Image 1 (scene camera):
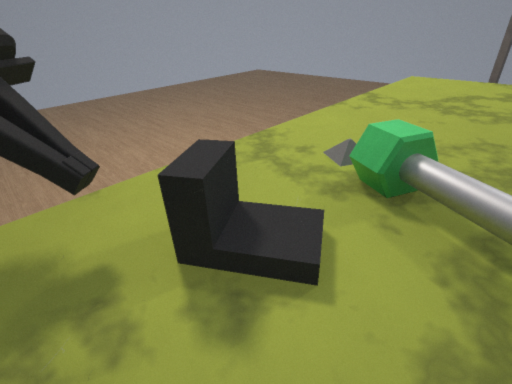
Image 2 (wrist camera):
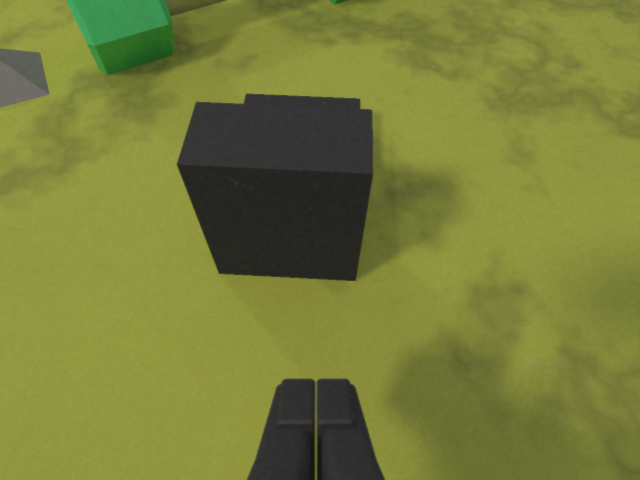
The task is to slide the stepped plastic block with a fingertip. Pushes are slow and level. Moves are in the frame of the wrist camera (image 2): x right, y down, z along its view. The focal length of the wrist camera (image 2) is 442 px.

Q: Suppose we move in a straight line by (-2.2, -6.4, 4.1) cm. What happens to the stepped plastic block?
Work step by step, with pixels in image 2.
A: The push goes from (315, 416) to (248, 164).
In image 2, it goes mostly up.
The center of mass is at (291, 182). Projected to the push's height, it's at (287, 133).
The push's line passes left of the center of mass.
Pushing up, left of the center of mass, turns it clockwise.
Answer: It slides, and turns clockwise by about 10° (seen from above).
